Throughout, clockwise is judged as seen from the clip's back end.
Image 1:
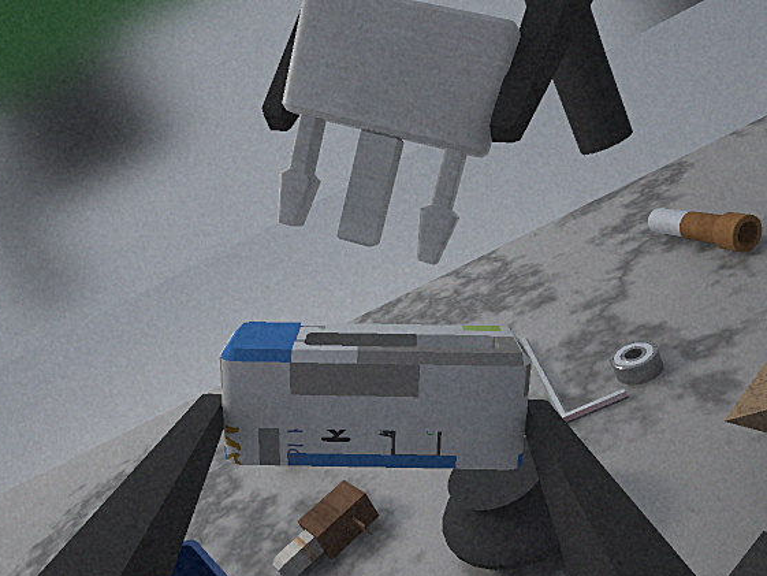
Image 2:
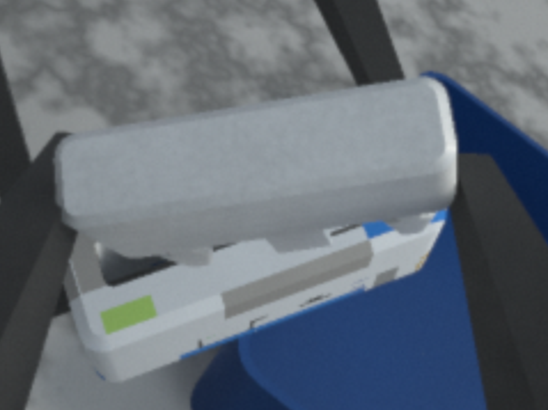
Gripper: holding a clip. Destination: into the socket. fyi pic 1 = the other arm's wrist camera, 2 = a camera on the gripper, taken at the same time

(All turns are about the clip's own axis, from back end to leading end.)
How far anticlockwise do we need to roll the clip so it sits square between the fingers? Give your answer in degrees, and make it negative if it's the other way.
-10

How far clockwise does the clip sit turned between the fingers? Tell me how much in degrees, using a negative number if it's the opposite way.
-10
